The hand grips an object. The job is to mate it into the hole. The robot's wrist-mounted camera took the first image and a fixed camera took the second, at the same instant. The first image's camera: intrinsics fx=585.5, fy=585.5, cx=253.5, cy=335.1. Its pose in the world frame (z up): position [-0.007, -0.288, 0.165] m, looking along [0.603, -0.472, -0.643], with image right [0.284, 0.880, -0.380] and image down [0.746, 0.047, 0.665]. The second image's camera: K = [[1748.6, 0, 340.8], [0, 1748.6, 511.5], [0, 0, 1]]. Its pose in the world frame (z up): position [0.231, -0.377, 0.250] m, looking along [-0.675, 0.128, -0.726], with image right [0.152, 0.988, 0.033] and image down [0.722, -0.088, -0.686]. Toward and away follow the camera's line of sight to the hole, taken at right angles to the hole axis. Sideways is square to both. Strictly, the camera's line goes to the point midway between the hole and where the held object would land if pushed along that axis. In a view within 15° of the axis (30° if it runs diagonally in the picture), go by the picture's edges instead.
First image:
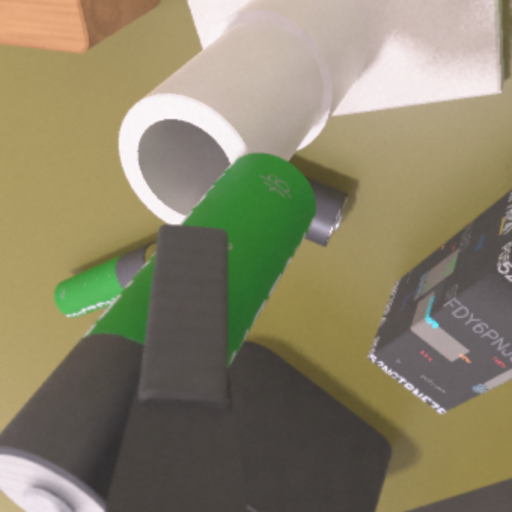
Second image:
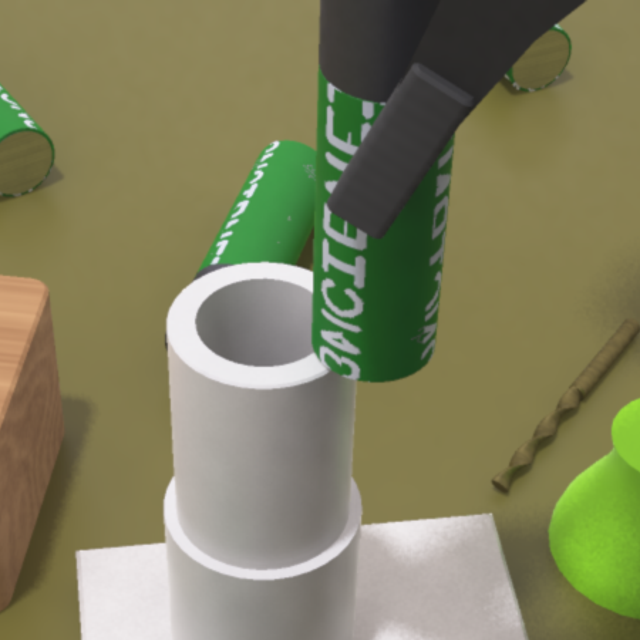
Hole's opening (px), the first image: [185, 171]
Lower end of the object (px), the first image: [268, 199]
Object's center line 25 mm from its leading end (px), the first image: [209, 282]
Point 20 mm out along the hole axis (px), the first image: [130, 230]
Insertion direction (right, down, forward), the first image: [0.38, -0.66, 0.64]
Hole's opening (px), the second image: [263, 321]
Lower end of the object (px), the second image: [373, 342]
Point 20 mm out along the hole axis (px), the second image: [263, 212]
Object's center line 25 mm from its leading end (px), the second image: [381, 204]
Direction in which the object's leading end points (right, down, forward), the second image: [-0.03, 0.69, 0.73]
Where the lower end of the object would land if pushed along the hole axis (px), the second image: [373, 343]
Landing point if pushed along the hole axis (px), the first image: [269, 198]
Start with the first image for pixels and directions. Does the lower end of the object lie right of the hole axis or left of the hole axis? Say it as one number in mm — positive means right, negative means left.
14.8
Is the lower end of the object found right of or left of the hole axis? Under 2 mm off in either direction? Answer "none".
Right
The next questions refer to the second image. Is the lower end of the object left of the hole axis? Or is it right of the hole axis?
Right
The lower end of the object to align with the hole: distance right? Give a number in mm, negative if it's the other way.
-16.4
